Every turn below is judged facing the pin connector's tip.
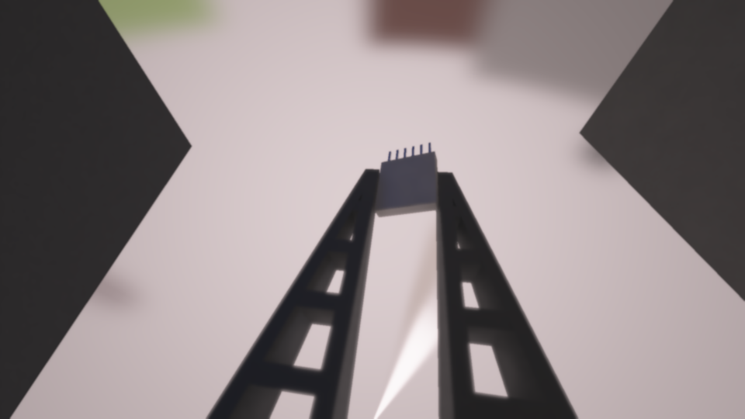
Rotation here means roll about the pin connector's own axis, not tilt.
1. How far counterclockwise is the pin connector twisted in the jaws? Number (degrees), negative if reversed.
-18

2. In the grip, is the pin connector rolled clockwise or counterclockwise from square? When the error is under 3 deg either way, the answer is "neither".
Clockwise

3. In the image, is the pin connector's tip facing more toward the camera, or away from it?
Away
